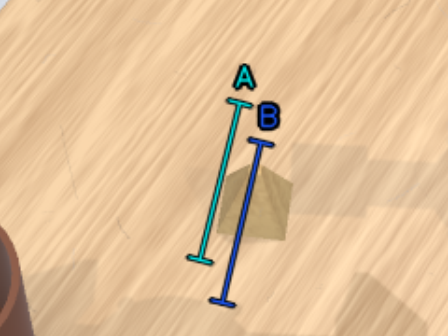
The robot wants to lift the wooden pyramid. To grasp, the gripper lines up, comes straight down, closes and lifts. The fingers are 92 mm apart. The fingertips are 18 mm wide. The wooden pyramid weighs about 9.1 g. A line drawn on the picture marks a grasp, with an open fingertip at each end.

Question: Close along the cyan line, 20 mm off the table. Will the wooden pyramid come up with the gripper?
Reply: No
